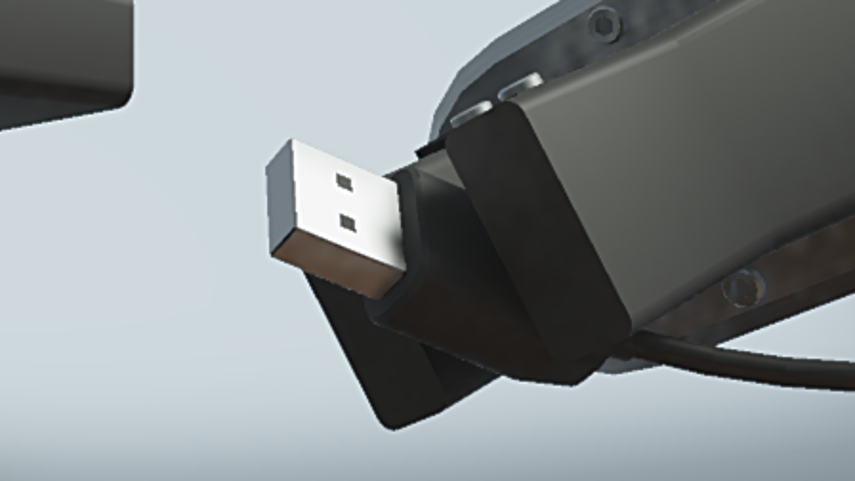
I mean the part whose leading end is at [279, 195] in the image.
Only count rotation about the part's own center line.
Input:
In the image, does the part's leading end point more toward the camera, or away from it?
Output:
Toward
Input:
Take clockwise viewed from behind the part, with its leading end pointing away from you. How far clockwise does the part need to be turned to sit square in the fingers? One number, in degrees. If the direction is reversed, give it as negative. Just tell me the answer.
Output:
-14
